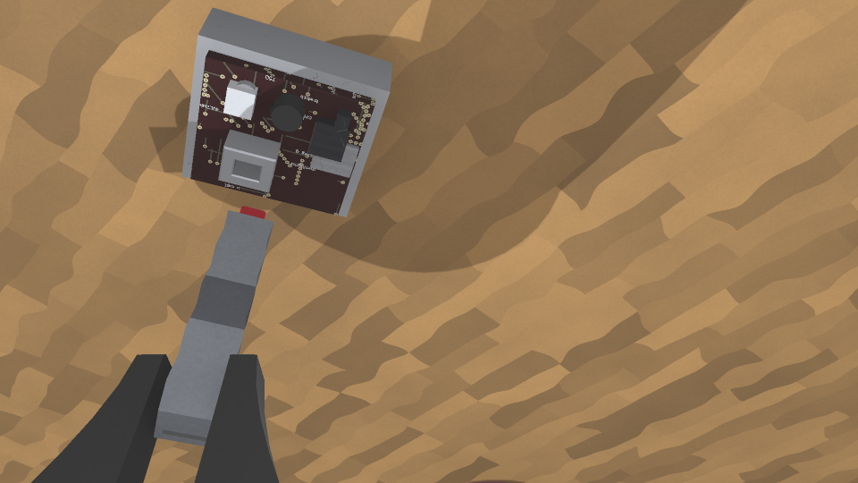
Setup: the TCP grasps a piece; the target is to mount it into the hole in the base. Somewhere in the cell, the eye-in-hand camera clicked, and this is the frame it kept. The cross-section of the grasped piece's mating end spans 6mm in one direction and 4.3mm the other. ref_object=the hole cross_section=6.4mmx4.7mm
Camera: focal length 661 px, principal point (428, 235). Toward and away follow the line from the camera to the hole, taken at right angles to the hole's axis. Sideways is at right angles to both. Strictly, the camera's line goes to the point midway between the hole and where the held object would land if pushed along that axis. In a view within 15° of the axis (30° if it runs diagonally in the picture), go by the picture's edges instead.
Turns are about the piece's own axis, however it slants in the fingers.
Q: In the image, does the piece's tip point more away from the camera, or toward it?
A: Away
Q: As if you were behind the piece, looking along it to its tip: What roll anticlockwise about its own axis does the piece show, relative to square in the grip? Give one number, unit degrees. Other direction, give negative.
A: -19.8
